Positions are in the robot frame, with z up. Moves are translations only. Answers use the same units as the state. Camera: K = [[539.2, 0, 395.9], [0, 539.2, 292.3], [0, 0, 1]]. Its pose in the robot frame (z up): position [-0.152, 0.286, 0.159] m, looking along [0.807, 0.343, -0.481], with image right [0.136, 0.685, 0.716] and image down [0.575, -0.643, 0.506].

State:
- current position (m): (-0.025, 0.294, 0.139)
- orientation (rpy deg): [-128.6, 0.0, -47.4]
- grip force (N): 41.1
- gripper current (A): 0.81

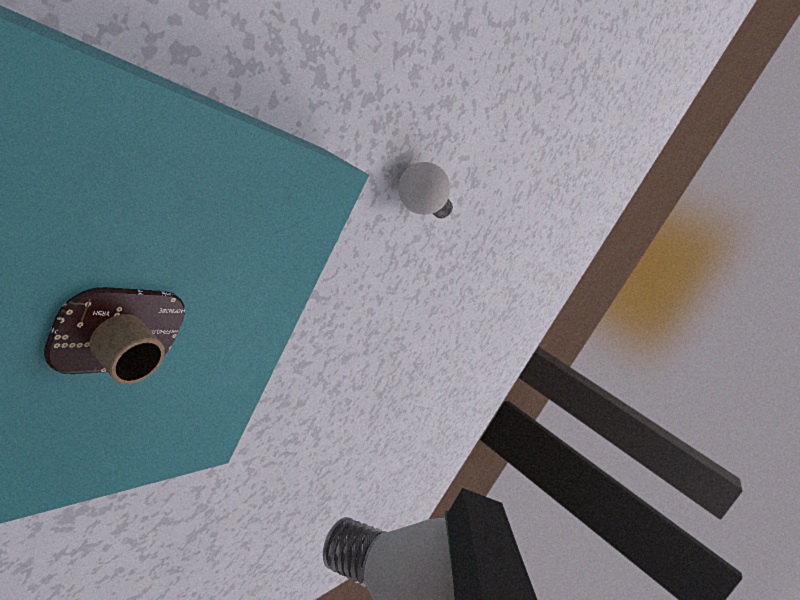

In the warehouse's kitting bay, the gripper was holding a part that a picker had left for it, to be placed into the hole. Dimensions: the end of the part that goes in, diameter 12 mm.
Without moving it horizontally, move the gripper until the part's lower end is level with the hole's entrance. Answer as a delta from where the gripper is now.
(0.000, 0.000, -0.076)
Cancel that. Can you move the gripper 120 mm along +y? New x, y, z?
(-0.025, 0.414, 0.139)
